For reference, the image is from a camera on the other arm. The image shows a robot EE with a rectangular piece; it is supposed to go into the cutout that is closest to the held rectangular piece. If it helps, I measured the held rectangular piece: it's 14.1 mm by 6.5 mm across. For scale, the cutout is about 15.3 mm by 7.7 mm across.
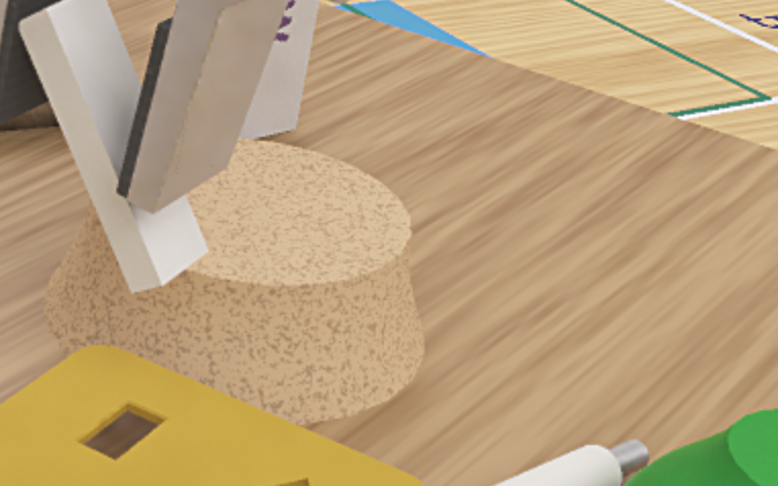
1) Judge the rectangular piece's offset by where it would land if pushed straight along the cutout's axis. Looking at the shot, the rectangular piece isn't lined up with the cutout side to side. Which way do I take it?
Left
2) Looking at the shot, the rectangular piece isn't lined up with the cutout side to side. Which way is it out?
Right
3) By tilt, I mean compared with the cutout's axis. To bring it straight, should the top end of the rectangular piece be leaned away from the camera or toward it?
Lean it 16 degrees toward the camera.
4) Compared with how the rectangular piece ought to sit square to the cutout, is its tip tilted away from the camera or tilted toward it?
Toward it
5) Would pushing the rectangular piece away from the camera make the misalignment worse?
Yes
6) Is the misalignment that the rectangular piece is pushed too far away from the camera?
Yes
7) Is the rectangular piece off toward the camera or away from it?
away
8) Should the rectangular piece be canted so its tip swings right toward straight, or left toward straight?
Left
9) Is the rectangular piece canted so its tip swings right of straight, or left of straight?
Right
